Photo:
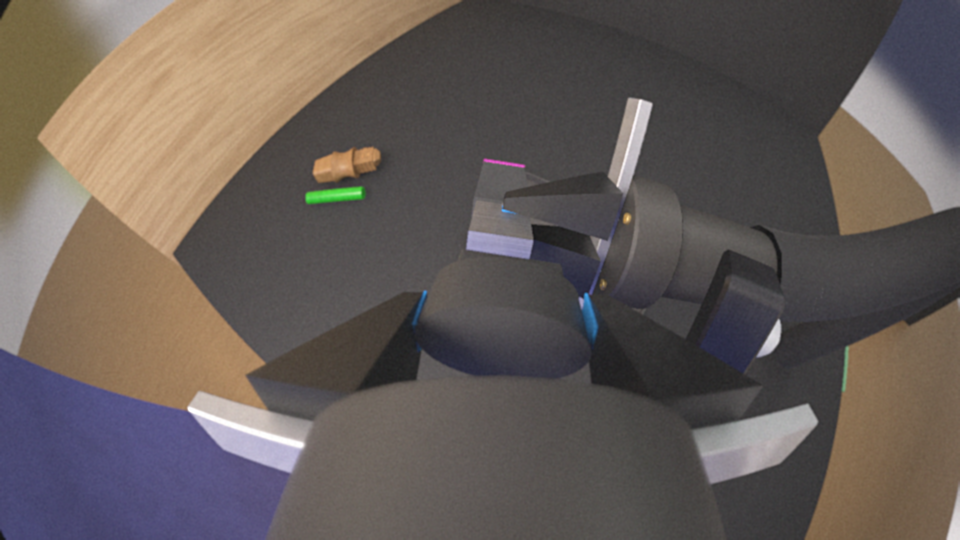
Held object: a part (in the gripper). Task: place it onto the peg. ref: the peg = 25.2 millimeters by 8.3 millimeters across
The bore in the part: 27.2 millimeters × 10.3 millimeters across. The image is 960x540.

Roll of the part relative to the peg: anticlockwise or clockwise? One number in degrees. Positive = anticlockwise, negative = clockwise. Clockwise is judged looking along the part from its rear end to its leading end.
1
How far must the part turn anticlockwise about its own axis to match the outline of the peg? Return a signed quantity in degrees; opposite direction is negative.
-1
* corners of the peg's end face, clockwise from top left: [468, 230], [533, 240], [529, 258], [466, 249]
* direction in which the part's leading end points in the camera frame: [0.09, -0.50, 0.86]
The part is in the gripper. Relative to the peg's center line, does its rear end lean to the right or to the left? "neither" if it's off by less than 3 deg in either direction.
neither
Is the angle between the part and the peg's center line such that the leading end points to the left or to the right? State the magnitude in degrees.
right, 2 deg
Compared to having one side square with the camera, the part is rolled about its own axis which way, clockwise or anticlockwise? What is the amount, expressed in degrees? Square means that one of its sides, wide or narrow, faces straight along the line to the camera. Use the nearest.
clockwise, 6 deg
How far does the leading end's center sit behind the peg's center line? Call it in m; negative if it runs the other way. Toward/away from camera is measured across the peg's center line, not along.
-0.001
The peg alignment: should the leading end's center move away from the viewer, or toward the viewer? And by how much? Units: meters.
away, 0.001 m
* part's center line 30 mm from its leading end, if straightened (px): [507, 339]
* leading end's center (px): [508, 276]
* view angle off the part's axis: 30 deg
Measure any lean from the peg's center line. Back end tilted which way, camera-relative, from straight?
Toward the camera.
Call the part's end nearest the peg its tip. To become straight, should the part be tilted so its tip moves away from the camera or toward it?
It should be tilted so its tip moves toward the camera.
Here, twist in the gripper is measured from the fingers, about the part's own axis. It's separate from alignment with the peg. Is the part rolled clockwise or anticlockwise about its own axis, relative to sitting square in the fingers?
clockwise
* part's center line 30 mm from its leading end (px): [504, 336]
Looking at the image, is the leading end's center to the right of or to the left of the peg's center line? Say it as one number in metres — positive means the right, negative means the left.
0.003
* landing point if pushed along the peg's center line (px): [508, 242]
